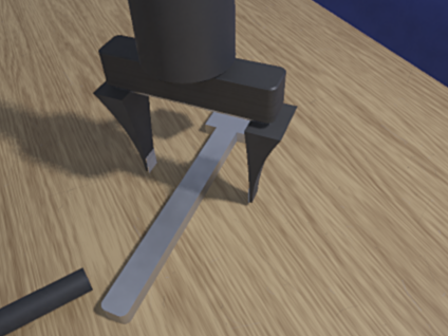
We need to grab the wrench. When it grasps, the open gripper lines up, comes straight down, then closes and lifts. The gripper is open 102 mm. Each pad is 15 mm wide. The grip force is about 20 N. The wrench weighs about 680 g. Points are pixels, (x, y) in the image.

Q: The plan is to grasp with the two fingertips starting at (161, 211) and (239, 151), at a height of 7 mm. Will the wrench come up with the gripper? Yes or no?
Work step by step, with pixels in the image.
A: Way in: a finger hits the wrench at (162, 209).
Answer: No
